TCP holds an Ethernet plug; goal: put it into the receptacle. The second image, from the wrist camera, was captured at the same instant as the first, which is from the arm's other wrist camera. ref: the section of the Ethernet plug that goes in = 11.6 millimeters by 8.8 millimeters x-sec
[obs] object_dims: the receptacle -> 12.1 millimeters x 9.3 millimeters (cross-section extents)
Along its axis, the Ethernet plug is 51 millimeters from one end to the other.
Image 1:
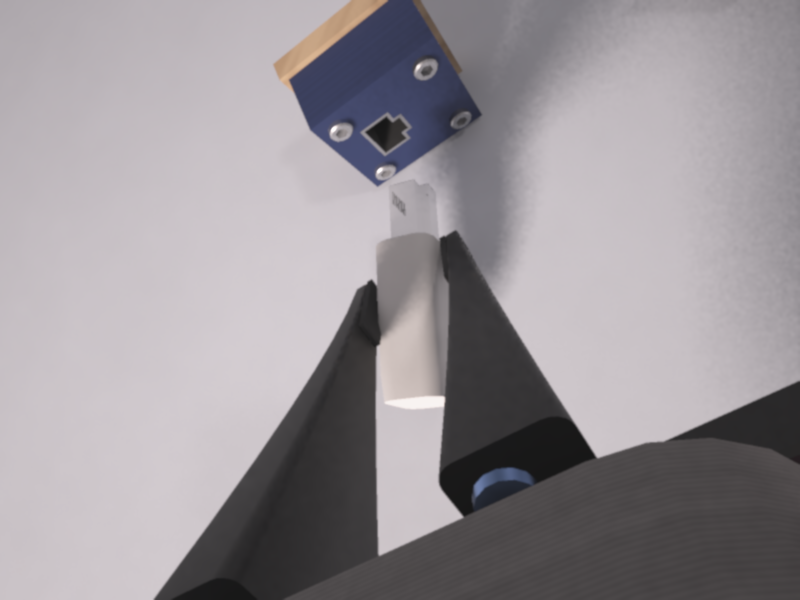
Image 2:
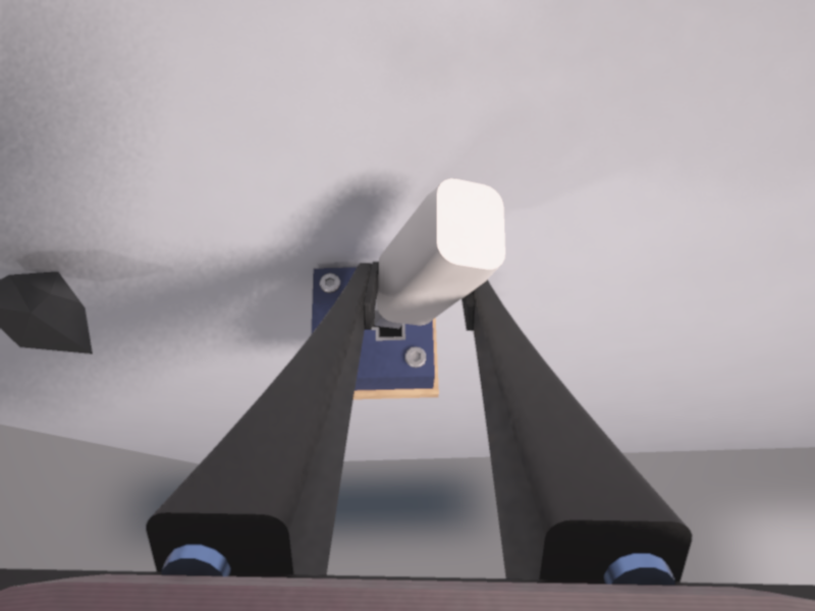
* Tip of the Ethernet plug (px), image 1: [410, 192]
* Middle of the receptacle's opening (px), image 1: [386, 135]
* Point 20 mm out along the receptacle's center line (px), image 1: [414, 192]
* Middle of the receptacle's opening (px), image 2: [390, 318]
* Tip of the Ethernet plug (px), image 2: [387, 305]
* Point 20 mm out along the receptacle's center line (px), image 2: [387, 294]
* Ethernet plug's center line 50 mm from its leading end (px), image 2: [468, 226]
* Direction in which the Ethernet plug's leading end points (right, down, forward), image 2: [-0.33, 0.29, 0.90]
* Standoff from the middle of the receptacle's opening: 22.1 mm
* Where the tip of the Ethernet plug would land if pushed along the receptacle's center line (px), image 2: [390, 330]
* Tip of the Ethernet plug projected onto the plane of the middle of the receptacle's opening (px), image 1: [378, 127]

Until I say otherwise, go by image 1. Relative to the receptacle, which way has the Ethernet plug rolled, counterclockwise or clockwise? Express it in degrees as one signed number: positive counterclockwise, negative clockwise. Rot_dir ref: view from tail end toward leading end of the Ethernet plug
-2

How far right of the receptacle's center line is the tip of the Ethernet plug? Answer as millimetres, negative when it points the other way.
-0.9

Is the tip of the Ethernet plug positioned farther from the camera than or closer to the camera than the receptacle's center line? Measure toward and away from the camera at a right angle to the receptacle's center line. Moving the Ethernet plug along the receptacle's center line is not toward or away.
Closer

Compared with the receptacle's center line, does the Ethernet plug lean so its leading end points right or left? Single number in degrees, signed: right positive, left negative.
+20

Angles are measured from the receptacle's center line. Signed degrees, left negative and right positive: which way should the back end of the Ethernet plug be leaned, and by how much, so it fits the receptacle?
+20°

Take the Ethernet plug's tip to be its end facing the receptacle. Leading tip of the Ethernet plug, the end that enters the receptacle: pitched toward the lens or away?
Toward the lens

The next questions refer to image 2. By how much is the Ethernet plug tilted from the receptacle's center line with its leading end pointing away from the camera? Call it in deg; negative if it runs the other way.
+4

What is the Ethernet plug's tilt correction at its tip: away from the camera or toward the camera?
The tip needs 4° toward the camera.
